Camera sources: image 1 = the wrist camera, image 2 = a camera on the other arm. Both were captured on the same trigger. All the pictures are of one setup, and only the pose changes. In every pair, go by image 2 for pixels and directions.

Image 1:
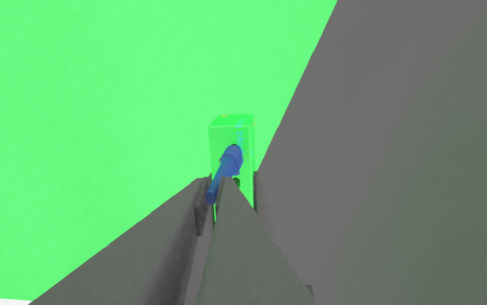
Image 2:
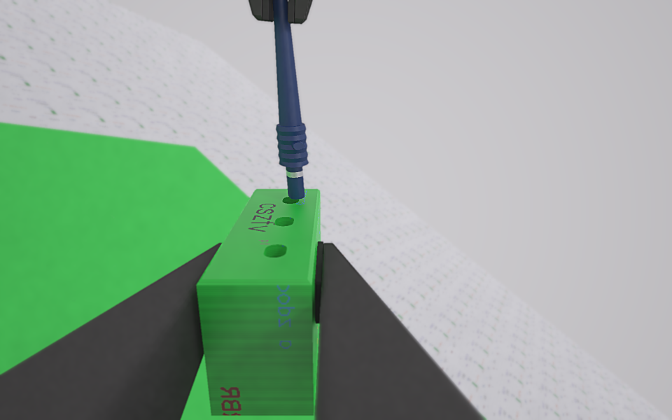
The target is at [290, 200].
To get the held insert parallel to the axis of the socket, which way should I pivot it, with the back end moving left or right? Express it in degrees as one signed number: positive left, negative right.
-3
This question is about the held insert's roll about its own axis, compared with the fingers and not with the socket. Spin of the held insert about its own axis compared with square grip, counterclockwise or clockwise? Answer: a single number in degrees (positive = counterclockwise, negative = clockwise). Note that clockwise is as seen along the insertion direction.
+19
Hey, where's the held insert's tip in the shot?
[296, 196]
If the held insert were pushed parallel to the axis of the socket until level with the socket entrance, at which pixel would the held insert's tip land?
[296, 200]

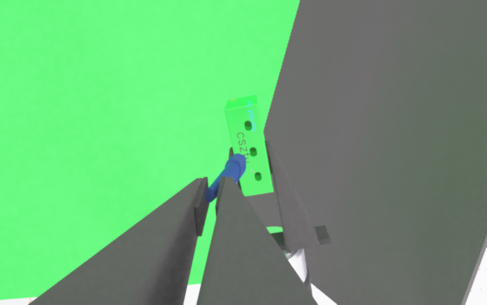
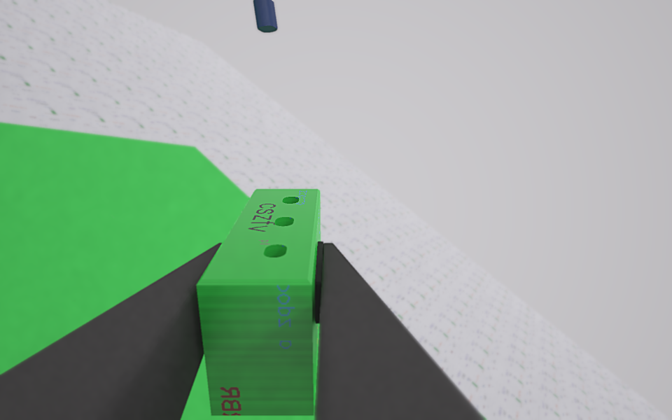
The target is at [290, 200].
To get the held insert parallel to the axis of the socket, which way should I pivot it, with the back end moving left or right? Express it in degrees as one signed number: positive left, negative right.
-6
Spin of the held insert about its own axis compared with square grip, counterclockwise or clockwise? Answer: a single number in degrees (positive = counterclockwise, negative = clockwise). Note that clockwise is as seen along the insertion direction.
-6
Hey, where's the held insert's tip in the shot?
[267, 29]
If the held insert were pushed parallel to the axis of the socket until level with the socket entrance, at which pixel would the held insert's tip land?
[275, 205]

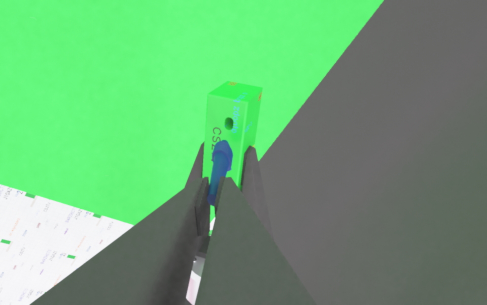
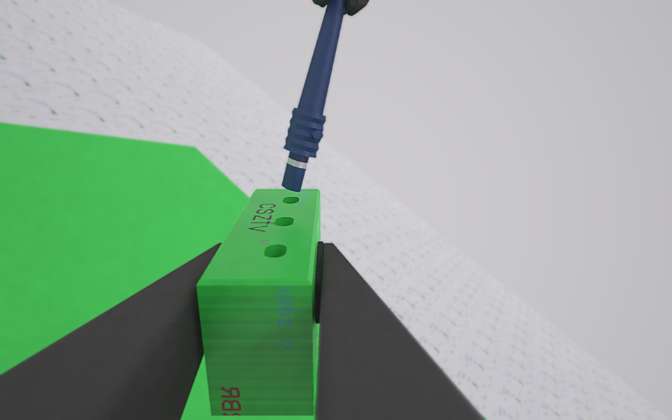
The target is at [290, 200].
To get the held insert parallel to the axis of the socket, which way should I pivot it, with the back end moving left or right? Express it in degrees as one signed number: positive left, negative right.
+15
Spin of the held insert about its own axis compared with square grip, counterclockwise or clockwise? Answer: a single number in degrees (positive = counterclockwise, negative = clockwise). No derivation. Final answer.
+21
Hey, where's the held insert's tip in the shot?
[290, 188]
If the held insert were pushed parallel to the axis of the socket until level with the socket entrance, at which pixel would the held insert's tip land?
[291, 210]

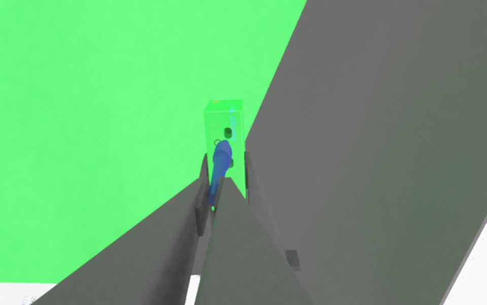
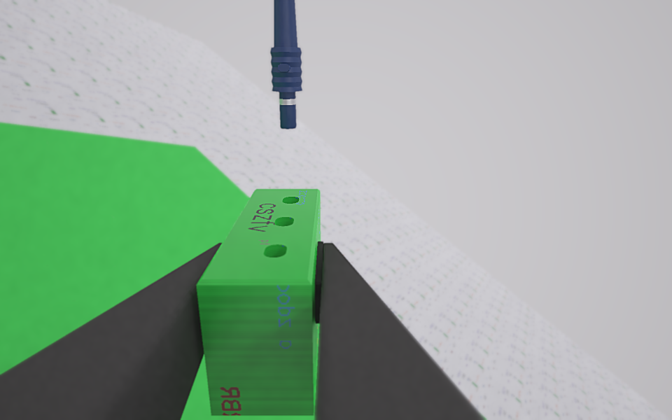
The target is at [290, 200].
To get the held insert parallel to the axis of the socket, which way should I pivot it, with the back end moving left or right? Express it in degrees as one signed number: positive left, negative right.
0
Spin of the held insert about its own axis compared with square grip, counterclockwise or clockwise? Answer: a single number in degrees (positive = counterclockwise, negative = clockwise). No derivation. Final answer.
0
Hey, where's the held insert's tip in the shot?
[288, 127]
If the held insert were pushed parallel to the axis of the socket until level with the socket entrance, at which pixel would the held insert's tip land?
[290, 200]
